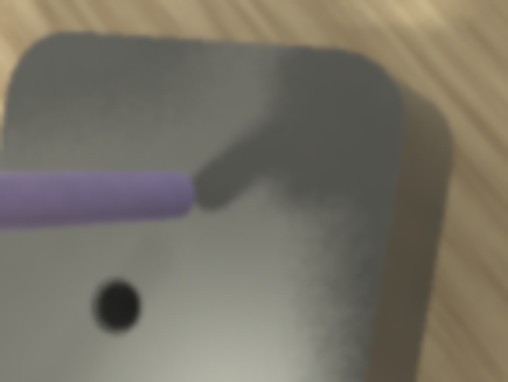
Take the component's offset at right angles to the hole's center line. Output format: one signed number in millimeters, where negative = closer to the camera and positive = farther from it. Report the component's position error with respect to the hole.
-12

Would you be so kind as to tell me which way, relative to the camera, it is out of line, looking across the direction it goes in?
Toward the camera

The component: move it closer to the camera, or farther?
Farther

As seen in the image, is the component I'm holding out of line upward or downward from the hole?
upward

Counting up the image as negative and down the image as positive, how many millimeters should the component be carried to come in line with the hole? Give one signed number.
+16 mm

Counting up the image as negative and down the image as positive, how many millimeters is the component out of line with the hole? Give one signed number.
-16 mm

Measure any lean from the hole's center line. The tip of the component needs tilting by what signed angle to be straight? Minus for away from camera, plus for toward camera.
-10.3°

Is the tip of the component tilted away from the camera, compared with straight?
No

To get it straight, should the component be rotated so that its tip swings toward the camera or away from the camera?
Away from the camera

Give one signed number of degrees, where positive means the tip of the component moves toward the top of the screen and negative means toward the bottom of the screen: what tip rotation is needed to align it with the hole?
-4.6

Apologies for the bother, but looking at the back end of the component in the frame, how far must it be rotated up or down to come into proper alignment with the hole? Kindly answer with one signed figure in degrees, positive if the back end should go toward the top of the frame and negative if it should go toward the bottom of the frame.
+4.6°

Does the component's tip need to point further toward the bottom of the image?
Yes
